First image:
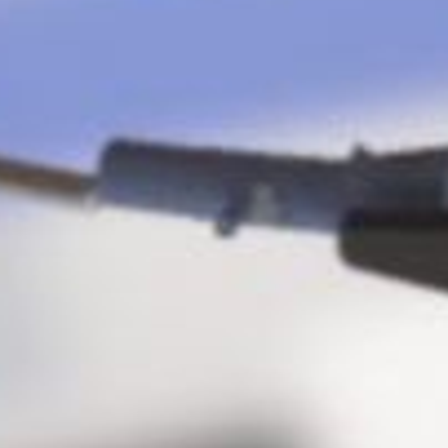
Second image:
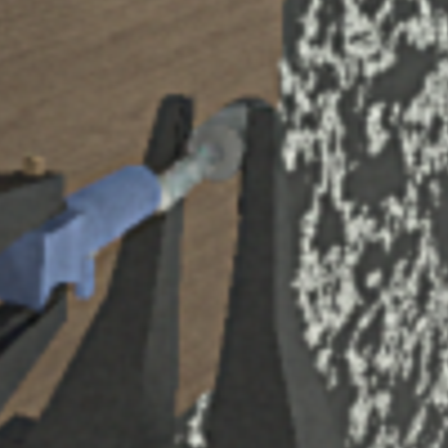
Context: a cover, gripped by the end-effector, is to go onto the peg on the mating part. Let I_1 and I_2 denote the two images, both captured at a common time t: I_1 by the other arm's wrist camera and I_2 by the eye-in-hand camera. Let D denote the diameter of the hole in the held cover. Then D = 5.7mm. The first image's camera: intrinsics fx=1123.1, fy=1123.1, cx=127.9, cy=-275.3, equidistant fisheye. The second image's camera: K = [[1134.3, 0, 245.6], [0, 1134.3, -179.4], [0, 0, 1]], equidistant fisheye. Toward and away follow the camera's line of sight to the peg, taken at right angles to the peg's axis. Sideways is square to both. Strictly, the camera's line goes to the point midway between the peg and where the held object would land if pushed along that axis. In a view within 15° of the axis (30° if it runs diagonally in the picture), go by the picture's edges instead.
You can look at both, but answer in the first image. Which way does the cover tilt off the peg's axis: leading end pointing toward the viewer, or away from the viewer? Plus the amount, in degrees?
1° toward

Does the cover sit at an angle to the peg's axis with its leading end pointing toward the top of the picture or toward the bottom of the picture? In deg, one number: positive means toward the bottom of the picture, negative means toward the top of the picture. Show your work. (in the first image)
Leading end at (108, 171)
30 mm back along its center line: (338, 196)
If it were straight, that would be at (336, 204)
The difference has a component of 8.4 px toward the top of the picture
At about 8.09 px/mm, that's 8.4 / 8.09 = 1.0 mm
Its rear end leans asin(1.0 / 30) = 2° that way, so its leading end points toward the bottom of the picture
Answer: 2
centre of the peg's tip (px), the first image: (101, 195)
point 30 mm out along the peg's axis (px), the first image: (329, 230)
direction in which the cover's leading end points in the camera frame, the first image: [-0.93, 0.02, 0.37]
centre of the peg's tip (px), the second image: (153, 199)
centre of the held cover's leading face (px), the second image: (137, 190)
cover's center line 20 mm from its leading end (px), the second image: (85, 221)
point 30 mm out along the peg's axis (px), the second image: (78, 256)
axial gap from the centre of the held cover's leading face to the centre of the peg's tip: 0.3 mm
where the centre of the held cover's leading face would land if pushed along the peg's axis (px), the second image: (137, 189)
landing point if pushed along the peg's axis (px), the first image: (105, 171)
